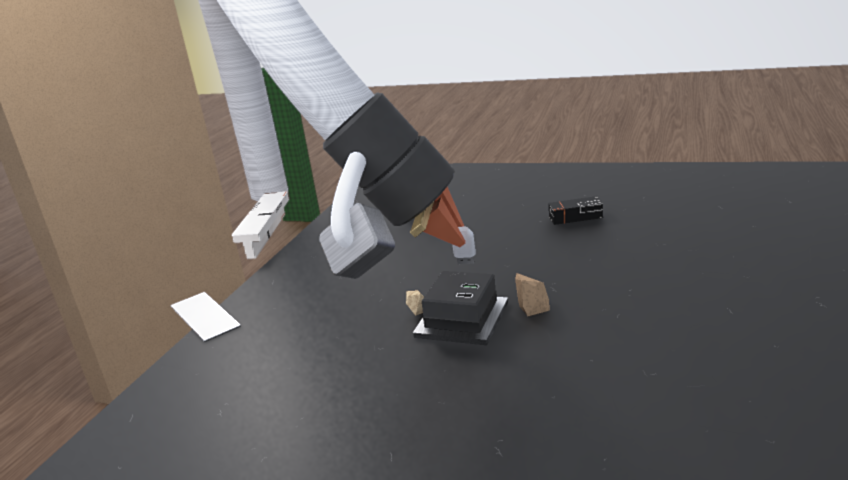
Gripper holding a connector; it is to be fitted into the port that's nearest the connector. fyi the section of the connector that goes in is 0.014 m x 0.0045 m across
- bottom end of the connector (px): [466, 262]
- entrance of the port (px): [470, 285]
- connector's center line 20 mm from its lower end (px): [463, 243]
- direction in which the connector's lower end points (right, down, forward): [0.15, 0.79, 0.60]
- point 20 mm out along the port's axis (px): [468, 265]
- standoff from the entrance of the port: 21.5 mm
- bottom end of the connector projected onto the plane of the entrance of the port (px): [468, 284]
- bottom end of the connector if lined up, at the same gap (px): [467, 263]
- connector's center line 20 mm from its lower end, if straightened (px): [463, 241]

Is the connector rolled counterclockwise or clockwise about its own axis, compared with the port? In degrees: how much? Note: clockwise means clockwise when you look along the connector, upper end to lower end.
Hard to tell from this view: probably between 9° clockwise and 19° counterclockwise. A closer look or another angle would help.

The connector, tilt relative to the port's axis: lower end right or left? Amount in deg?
2° right

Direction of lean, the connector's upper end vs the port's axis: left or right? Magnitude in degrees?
2° left

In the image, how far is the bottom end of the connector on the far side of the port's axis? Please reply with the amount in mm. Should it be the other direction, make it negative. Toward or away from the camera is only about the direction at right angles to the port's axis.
2.5

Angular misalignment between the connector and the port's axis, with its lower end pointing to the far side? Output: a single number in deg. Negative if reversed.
12

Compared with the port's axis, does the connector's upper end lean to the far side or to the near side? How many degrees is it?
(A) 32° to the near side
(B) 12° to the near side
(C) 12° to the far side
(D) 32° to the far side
B
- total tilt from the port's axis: 12°
